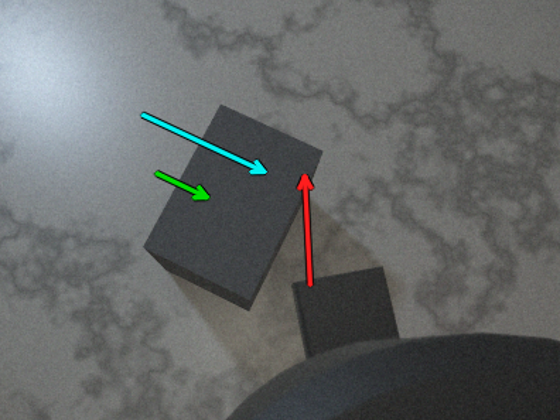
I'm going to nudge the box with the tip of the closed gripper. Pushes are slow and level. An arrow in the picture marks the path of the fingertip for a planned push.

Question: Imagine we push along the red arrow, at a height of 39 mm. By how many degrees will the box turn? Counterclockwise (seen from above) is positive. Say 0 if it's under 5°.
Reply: 15
